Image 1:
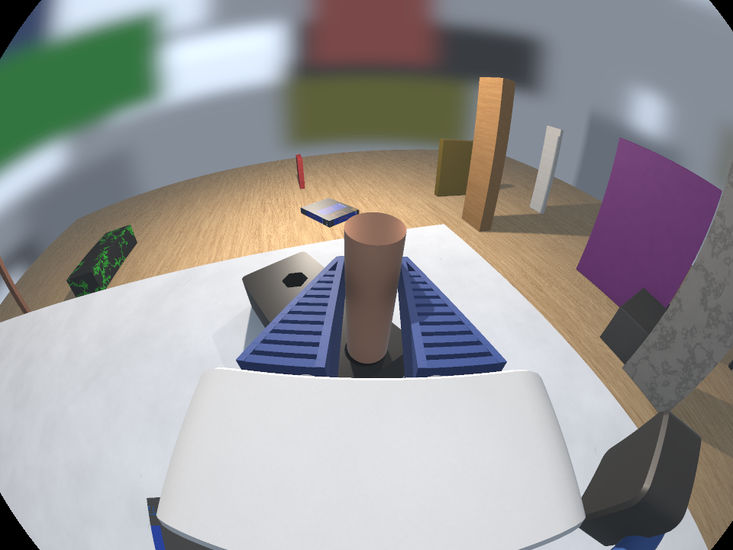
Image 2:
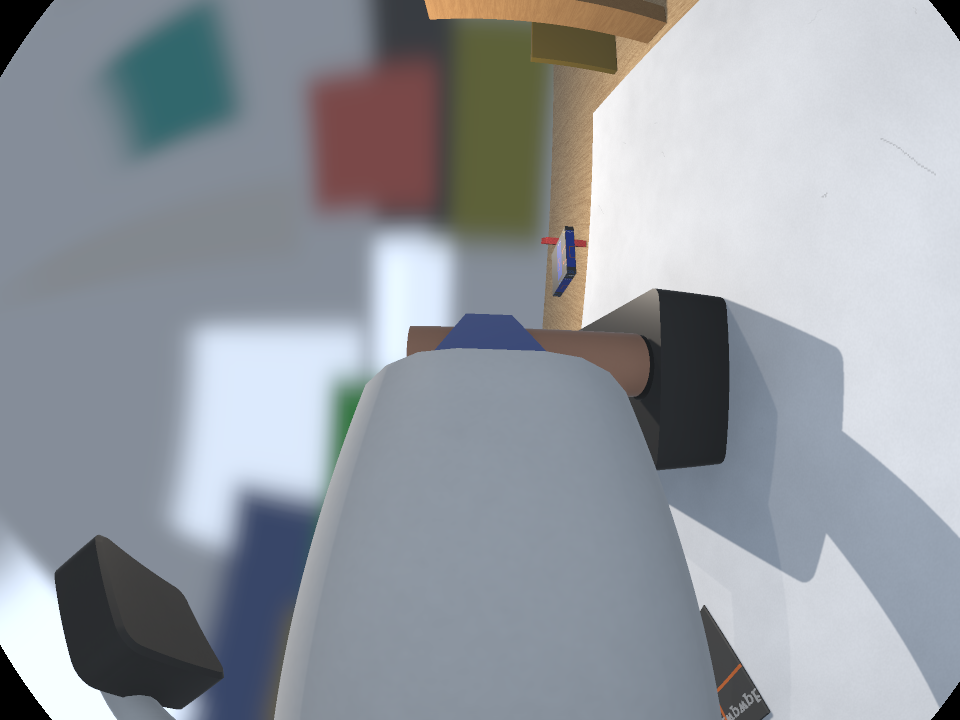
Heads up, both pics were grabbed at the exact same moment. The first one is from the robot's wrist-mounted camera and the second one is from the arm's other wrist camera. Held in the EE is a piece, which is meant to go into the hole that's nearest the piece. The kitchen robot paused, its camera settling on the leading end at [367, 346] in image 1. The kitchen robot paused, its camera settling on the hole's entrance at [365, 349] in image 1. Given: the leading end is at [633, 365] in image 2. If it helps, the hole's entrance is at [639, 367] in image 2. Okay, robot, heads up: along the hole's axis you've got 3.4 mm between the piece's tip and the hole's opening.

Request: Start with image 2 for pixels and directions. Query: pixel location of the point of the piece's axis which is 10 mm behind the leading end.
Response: [611, 364]
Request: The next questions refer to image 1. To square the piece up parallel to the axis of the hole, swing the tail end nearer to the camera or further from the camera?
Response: further
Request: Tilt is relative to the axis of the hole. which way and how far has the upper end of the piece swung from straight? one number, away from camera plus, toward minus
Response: -5°
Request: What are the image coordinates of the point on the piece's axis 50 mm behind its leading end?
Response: [370, 291]
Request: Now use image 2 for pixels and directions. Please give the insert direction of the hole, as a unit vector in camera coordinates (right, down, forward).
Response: [1.00, 0.03, 0.03]
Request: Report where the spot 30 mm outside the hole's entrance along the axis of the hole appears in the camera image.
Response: [570, 365]
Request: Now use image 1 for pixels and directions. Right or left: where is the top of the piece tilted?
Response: right
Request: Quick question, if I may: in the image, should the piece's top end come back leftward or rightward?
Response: It should come back 2° leftward.
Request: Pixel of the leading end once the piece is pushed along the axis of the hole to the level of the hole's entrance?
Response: [367, 349]
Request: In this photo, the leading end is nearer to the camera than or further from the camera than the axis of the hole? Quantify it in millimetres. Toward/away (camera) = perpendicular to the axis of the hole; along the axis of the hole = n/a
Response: 0 mm
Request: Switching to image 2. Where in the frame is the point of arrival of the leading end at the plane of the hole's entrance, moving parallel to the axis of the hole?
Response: [640, 365]
